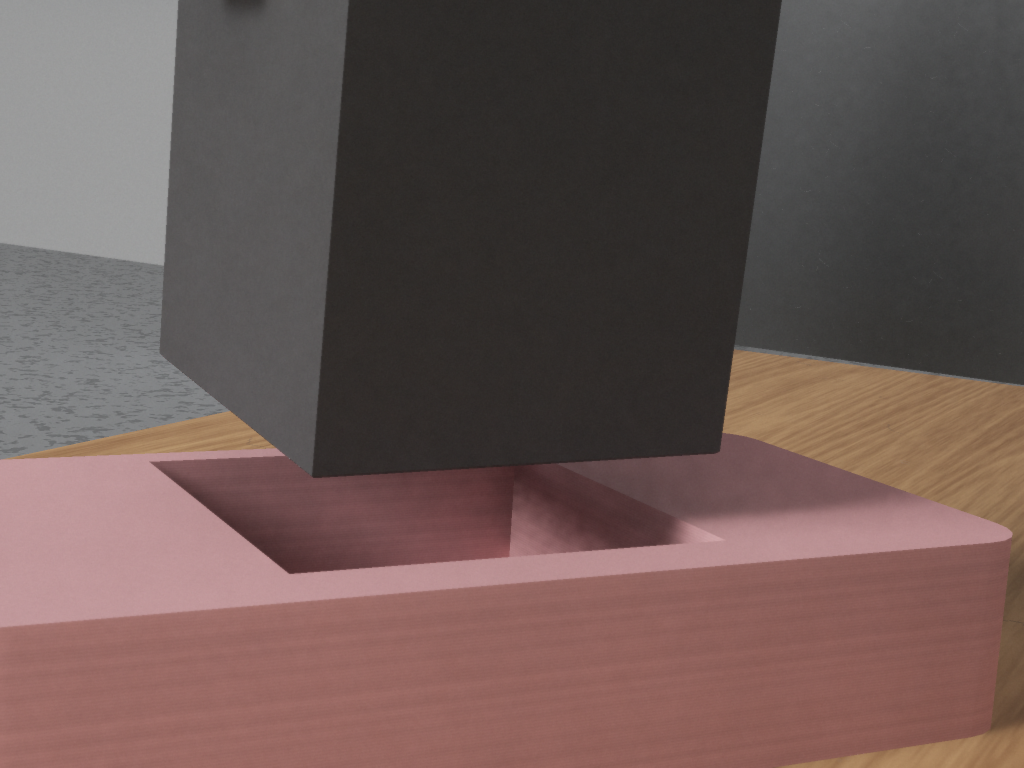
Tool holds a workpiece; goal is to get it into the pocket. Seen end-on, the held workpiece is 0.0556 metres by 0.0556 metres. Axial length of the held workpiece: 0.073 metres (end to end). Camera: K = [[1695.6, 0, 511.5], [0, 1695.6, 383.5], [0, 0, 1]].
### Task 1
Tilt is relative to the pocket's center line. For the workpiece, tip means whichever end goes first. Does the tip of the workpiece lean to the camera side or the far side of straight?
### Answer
It leans to the far side, by 5°.
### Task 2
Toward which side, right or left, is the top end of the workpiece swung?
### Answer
right
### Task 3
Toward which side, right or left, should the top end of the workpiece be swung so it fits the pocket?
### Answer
left
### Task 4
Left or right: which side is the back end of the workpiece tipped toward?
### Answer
Right
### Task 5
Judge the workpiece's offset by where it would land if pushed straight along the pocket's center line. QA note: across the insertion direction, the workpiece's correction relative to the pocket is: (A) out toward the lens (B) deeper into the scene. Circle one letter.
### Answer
A
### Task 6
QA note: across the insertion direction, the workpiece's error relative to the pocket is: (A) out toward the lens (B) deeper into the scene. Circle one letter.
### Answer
B
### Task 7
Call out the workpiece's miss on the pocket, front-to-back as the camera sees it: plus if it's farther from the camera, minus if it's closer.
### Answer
+6 mm
